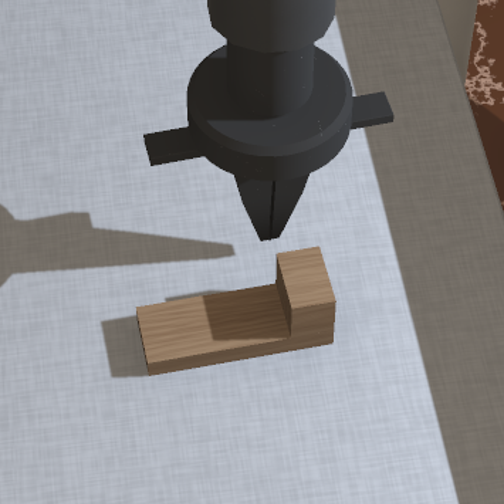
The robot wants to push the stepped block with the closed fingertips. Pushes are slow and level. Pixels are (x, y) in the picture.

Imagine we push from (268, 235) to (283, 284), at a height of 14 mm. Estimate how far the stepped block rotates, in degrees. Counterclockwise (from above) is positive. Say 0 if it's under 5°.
-8
